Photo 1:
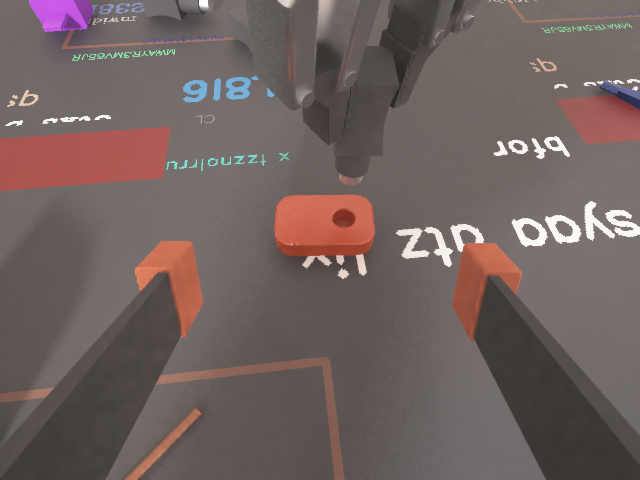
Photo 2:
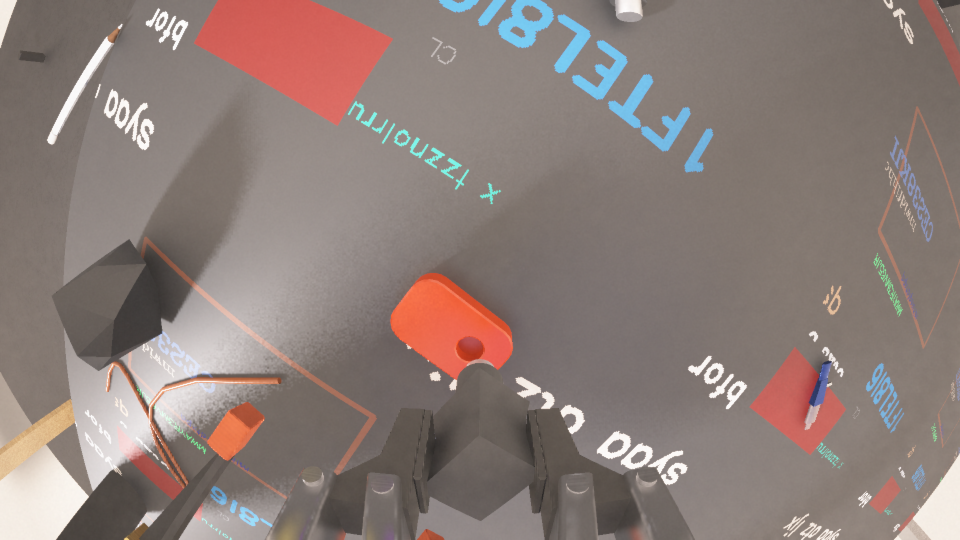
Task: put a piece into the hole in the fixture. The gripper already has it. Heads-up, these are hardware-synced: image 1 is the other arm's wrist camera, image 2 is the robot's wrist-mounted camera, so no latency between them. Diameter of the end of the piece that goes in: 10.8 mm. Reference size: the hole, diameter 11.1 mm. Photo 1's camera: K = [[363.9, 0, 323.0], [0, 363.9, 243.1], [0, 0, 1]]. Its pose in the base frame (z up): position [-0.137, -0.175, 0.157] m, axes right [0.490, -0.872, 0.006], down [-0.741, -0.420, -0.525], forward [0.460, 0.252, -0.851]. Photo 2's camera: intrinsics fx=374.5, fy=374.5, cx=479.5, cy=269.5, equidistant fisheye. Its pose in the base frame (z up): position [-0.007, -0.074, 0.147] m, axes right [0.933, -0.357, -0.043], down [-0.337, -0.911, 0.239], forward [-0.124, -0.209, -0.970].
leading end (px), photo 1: [350, 176]
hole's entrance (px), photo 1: [343, 217]
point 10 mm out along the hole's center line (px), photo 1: [344, 205]
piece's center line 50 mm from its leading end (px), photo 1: [365, 70]
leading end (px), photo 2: [479, 372]
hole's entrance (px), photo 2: [469, 349]
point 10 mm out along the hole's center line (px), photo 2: [467, 361]
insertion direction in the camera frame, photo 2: [0.04, -0.24, 0.97]
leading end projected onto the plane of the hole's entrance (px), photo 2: [482, 343]
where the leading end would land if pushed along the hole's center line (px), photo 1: [347, 208]

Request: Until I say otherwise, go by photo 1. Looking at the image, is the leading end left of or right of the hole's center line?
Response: right

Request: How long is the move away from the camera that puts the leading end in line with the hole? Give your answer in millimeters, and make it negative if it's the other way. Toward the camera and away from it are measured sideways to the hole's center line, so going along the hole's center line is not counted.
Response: -5.8

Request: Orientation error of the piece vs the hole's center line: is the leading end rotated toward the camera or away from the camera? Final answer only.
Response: toward

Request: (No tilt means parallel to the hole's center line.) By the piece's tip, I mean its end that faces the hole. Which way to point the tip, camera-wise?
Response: Away from the camera.

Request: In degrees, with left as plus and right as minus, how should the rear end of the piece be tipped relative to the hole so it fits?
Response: +1.7°

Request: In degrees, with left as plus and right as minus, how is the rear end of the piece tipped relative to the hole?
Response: -1.7°

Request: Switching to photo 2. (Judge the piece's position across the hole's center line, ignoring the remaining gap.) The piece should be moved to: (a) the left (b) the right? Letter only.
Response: a

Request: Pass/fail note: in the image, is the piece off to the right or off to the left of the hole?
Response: Off to the right
